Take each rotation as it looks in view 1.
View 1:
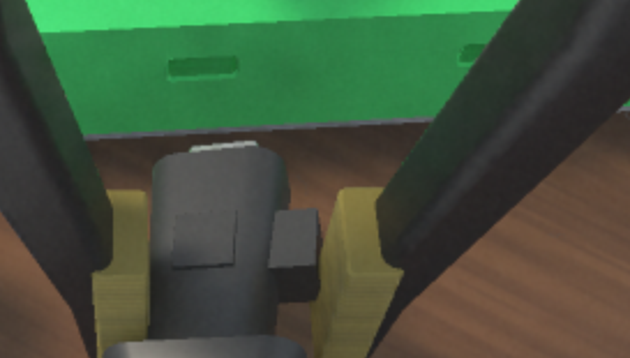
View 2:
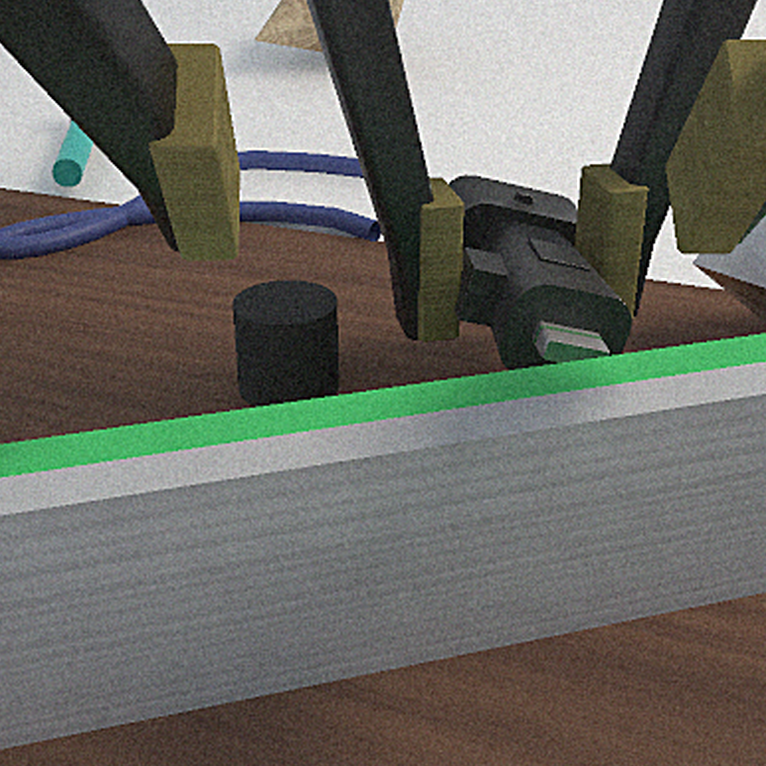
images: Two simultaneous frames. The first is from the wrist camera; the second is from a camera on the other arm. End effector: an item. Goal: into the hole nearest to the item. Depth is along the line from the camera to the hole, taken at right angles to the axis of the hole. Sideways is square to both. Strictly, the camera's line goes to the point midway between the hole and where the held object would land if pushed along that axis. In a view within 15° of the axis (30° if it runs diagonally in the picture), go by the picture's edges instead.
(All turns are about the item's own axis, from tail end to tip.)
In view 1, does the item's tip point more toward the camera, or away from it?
Away
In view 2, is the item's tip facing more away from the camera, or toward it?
Toward
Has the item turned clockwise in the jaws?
No
